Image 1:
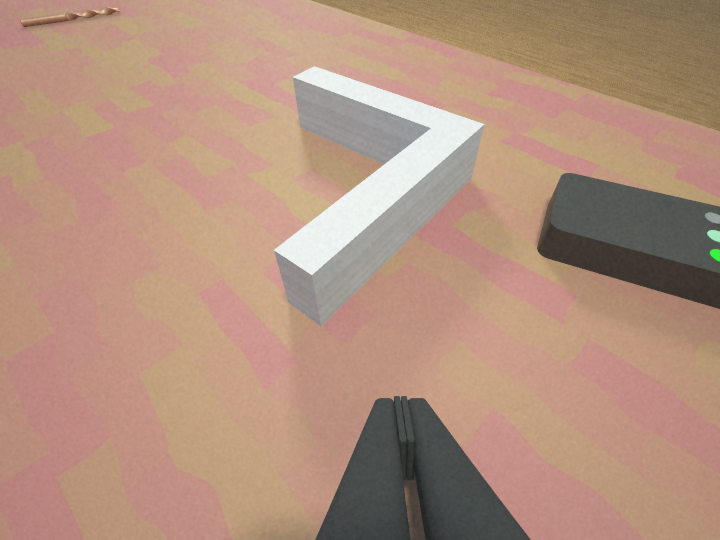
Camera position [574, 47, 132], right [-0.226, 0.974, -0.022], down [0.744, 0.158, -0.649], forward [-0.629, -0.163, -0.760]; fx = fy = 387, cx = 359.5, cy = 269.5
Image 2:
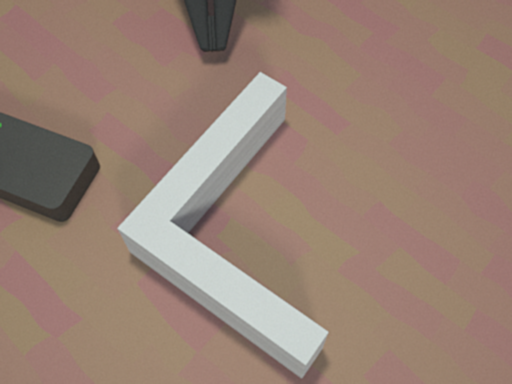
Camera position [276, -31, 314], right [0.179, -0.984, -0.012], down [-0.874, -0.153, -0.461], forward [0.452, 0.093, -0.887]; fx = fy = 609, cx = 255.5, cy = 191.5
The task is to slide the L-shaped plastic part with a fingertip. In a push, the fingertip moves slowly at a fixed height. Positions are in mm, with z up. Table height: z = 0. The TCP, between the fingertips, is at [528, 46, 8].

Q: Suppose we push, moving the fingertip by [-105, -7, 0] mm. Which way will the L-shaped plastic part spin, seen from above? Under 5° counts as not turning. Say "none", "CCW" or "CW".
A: none
